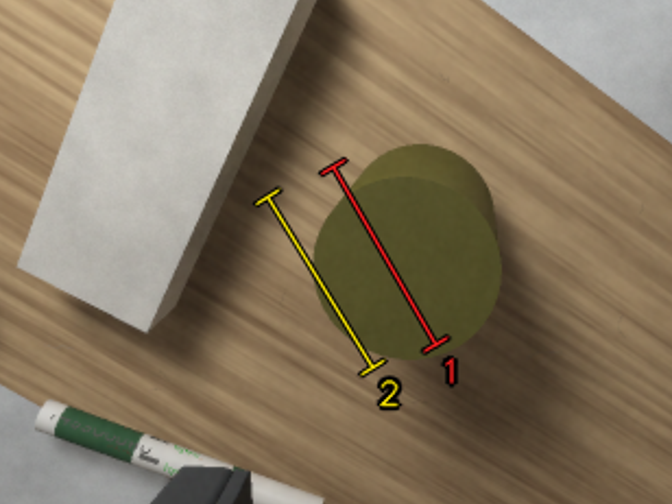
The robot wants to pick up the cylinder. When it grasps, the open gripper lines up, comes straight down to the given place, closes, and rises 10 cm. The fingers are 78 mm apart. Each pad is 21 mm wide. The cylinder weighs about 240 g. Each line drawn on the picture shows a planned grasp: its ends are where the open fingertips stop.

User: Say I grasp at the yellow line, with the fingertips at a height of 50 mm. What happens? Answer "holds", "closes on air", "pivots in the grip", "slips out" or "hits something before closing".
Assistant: slips out
